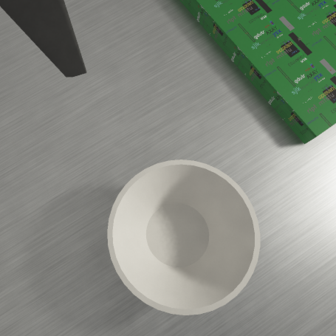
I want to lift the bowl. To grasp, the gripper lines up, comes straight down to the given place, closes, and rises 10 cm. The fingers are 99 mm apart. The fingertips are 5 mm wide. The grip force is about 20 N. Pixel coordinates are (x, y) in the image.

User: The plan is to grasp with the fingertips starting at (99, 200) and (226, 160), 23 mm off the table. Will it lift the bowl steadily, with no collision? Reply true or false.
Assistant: false
